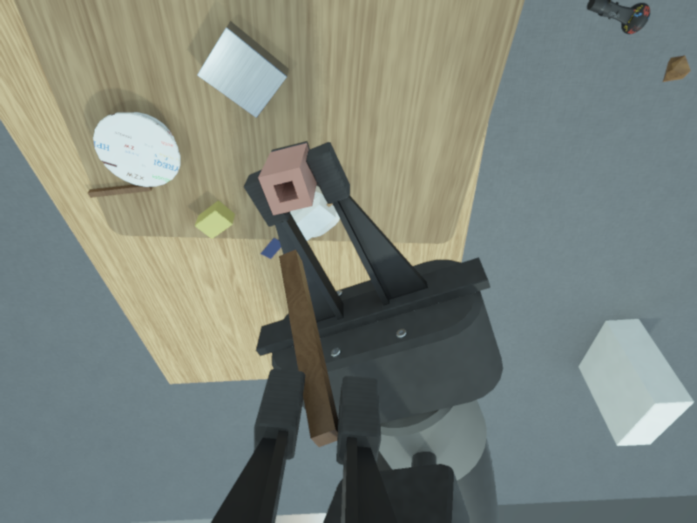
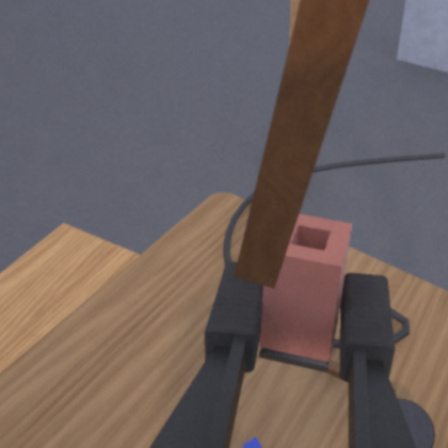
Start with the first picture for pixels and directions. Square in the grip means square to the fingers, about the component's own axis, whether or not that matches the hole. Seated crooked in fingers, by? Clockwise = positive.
-22°
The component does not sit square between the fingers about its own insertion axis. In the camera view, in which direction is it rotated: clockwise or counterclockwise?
Counterclockwise
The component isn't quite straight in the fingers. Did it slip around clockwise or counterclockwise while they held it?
It slipped around counterclockwise, 22 degrees.
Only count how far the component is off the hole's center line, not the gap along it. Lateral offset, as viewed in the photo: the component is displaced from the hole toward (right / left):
Right
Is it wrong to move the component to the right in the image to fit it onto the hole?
Yes
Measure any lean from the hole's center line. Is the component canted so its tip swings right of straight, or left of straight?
Left
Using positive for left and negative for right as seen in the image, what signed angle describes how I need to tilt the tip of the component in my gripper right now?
-17°
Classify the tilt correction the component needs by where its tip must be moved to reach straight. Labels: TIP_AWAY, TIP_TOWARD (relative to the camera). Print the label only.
TIP_AWAY
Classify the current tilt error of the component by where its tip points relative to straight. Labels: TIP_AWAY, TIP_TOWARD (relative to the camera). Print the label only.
TIP_TOWARD
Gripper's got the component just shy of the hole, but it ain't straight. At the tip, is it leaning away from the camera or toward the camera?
Toward
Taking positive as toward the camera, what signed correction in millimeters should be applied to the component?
+22.8 mm
